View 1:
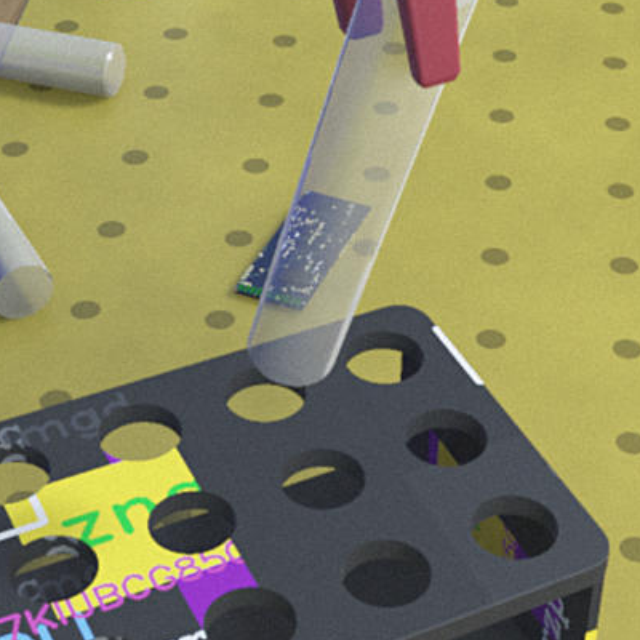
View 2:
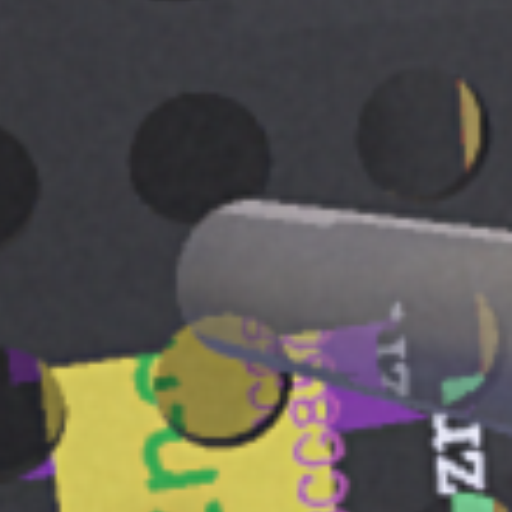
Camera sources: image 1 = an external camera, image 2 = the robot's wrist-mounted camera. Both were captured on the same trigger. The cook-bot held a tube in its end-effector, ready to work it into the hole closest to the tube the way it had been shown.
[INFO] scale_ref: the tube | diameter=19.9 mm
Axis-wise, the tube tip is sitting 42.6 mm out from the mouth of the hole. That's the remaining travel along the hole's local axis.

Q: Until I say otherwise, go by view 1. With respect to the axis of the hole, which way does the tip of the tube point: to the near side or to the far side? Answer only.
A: Far side
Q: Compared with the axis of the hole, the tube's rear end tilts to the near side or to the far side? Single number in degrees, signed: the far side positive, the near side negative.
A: -16
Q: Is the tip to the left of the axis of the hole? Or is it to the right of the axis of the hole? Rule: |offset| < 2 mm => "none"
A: Left
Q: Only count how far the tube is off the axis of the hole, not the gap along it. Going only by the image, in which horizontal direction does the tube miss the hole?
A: Leftward
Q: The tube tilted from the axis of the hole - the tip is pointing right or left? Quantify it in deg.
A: Left, 11°
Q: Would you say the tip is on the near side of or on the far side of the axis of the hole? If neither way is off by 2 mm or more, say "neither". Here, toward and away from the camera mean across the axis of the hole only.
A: Near side
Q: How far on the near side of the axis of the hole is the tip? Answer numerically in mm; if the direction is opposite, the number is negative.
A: 4
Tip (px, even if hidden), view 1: (290, 350)
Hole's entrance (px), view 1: (322, 478)
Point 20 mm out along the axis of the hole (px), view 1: (323, 415)
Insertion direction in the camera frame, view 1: [-0.04, 0.81, 0.59]
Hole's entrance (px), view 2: (200, 162)
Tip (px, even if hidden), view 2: (246, 279)
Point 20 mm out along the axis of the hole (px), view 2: (217, 184)
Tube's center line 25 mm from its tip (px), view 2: (342, 298)
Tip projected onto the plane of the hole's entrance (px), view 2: (206, 218)
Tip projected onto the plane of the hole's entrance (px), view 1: (290, 489)
